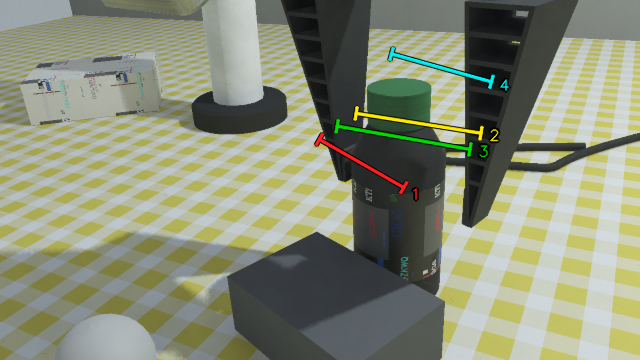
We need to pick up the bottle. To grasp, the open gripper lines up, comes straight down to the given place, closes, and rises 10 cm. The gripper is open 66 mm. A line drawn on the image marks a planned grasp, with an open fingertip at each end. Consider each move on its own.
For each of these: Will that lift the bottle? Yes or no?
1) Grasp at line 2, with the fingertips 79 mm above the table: No
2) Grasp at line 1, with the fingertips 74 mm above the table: No
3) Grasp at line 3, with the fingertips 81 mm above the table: Yes
